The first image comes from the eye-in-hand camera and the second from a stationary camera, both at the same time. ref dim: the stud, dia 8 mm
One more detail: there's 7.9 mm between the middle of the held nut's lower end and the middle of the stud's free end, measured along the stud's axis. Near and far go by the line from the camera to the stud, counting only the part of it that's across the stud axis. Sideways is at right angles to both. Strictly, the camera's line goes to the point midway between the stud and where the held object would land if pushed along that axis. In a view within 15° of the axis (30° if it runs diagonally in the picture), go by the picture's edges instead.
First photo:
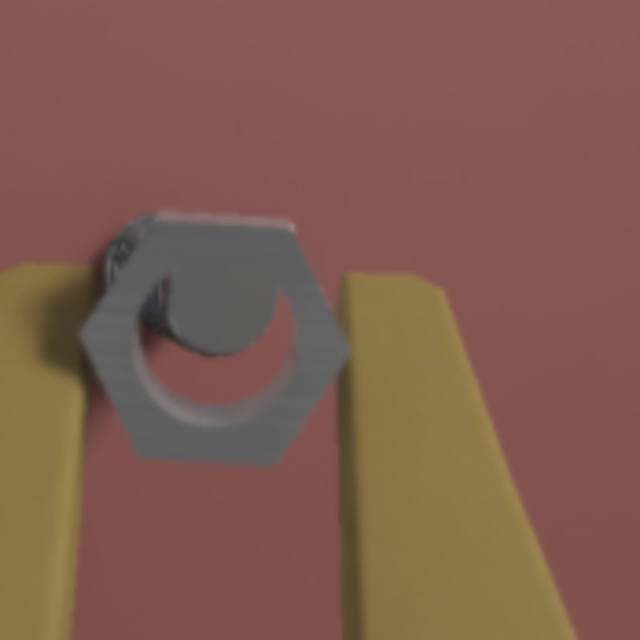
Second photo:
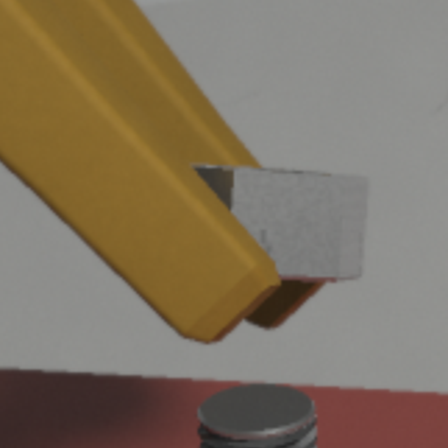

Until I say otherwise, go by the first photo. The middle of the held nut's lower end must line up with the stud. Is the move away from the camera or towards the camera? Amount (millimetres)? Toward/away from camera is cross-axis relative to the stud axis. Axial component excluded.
away, 3.1 mm
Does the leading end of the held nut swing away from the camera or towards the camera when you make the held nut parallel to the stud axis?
towards
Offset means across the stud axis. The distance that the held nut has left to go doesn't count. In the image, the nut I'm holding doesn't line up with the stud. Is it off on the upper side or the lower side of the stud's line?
lower
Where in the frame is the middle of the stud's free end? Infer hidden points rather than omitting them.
(224, 295)
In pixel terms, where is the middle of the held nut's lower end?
(216, 326)
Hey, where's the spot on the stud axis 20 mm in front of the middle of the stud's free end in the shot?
(362, 353)
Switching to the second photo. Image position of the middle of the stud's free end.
(256, 407)
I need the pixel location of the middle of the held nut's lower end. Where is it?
(254, 273)
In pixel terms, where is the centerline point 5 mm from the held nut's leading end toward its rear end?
(259, 197)
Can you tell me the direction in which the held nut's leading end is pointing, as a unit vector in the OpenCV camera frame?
[-0.07, 1.00, 0.03]
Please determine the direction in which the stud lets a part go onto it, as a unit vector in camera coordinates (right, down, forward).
[0.00, 0.92, 0.38]
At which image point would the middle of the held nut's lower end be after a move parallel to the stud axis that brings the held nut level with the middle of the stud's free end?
(260, 383)
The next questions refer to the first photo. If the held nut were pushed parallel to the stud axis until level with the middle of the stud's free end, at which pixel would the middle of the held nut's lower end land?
(170, 304)
